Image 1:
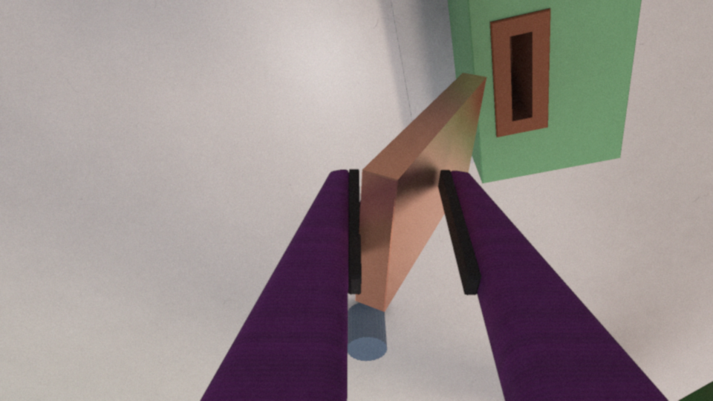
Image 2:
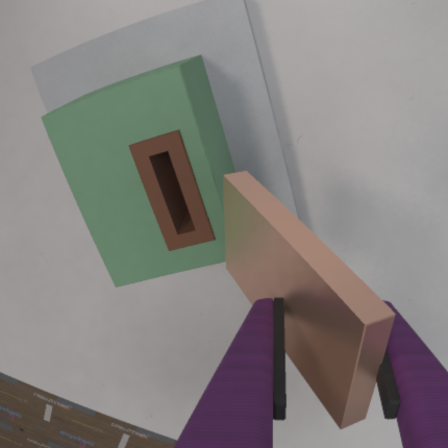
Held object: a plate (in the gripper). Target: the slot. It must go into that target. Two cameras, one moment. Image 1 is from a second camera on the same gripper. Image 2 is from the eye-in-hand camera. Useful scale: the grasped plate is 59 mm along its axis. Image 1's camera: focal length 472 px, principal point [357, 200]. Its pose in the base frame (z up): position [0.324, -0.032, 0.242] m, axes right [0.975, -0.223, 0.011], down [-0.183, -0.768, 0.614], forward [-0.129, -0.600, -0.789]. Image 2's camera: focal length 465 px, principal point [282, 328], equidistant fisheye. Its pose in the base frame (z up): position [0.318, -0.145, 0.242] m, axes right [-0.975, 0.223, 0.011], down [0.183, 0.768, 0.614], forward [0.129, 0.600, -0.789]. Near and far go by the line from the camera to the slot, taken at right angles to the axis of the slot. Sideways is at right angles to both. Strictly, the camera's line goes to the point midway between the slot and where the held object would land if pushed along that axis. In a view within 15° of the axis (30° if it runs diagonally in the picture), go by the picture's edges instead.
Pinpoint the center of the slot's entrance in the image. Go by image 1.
[521, 79]
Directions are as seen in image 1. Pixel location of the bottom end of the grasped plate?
[465, 126]
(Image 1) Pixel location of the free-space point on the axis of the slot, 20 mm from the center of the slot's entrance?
[542, 109]
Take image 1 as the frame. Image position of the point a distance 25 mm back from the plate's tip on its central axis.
[436, 165]
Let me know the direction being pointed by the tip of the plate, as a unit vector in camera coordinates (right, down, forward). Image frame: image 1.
[0.44, -0.47, 0.77]
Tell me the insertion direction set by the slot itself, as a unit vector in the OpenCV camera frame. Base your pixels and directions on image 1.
[-0.01, -0.61, 0.79]
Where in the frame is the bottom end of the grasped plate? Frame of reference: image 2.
[235, 221]
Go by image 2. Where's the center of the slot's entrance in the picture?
[172, 194]
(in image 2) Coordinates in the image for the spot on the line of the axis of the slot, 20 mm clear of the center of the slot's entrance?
[158, 220]
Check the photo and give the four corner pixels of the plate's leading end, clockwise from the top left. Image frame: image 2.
[222, 174], [245, 170], [246, 262], [225, 267]
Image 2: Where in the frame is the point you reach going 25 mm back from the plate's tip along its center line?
[278, 273]
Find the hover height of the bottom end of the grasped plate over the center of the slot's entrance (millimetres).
26.2
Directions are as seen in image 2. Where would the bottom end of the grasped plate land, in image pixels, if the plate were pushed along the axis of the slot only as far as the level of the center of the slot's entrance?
[241, 186]
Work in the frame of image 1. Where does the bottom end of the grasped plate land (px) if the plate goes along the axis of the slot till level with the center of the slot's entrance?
[449, 85]
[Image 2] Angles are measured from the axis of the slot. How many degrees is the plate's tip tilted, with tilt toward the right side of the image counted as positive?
-27.0°
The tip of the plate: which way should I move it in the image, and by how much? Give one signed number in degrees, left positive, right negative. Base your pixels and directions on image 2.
-27.0°
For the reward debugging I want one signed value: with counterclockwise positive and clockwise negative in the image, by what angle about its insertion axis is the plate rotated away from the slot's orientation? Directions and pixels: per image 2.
-14.1°
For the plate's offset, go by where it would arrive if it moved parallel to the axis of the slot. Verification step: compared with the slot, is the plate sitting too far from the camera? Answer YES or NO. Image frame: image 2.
NO
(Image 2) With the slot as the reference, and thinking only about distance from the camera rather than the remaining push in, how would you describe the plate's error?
Closer to the camera than the target
